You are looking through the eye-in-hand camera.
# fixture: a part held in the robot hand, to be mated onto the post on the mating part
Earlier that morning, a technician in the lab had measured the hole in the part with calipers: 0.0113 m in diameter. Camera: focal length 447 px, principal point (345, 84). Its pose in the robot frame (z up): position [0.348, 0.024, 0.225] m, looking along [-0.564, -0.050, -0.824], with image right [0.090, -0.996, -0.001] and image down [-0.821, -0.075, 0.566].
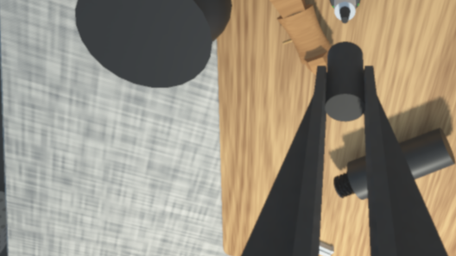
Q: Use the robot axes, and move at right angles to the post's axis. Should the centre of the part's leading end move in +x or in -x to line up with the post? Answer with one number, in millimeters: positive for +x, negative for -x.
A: +1.5

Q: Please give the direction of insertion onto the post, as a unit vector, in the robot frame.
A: [0.00, 0.00, -1.00]

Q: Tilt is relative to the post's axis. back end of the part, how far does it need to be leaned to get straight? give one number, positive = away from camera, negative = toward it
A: -9°

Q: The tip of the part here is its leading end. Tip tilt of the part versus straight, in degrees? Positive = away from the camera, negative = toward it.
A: -9°

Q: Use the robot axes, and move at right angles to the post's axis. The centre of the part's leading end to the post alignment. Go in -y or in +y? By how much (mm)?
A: +y, 0.4 mm

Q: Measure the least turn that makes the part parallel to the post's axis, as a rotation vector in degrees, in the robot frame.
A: [-1, 9, 0]

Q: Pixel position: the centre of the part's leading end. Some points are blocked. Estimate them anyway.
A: (345, 54)

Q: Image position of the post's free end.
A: (344, 20)

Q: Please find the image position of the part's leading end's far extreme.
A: (345, 68)

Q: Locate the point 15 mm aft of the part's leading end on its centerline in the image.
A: (345, 81)

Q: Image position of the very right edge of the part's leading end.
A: (363, 55)

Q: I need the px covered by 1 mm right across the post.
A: 2.3

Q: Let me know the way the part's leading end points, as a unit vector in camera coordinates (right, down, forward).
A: [0.00, -0.69, 0.72]

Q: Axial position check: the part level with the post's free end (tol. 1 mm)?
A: No

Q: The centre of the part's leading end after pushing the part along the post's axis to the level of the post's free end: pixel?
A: (345, 23)

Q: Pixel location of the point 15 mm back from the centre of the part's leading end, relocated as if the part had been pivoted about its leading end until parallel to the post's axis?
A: (345, 76)

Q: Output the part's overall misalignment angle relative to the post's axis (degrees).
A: 9°
